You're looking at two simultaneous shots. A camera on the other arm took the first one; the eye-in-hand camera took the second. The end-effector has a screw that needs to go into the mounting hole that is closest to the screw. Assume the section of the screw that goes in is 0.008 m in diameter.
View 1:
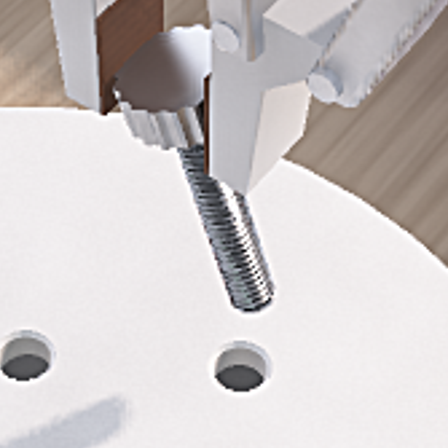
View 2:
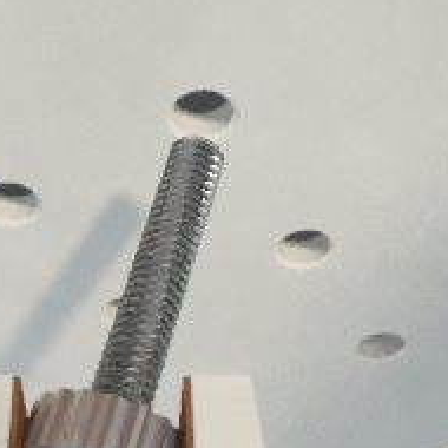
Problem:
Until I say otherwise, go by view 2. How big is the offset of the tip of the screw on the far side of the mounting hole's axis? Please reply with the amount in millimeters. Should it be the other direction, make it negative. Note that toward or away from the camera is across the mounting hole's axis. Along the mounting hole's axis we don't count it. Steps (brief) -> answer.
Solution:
View 2: tip at (198, 153), mounting hole at (202, 117)
View 1: tip at (253, 297), mounting hole at (240, 366)
Let g be the gap along the axis, d the offset away from view 2's camera, and s the offset to the right in view 2
s ≈ -0.8 mm
In view 2 it looks 4.9 mm out along the axis: 0.68 g + 0.73 d = 4.9
In view 1 it looks 11.7 mm out along the axis: 0.58 g - 0.72 d - 0.38 s = 11.7
Solving: g = 13.0 mm, d = -5.4 mm
Answer: -5.4
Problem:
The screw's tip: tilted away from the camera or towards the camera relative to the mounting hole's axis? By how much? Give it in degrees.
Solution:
3 degrees towards
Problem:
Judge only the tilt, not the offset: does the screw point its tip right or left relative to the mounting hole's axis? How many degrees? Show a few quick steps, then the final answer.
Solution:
Tip at (198, 153)
30 mm back along its center line: (142, 331)
If it were straight, that would be at (205, 329)
The difference has a component of 63.7 px left
At about 8.11 px/mm, that's 63.7 / 8.11 = 7.9 mm
Its back end leans asin(7.9 / 30) = 15° that way, so its tip points right
Answer: 15 degrees right
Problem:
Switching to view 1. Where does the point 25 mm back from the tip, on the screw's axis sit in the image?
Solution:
(218, 192)
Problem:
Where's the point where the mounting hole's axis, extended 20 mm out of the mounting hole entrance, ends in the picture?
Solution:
(243, 295)
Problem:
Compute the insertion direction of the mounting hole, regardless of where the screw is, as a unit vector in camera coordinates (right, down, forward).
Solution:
[0.02, 0.59, 0.81]
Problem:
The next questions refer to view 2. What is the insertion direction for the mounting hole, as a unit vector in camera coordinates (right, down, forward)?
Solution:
[0.02, -0.81, 0.59]
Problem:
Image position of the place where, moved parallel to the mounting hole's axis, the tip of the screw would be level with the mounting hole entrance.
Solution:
(195, 90)
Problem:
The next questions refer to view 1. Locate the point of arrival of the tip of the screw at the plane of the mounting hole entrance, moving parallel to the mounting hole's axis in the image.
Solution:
(251, 343)
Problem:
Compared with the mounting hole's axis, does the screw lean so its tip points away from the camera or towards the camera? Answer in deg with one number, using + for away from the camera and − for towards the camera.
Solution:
-4
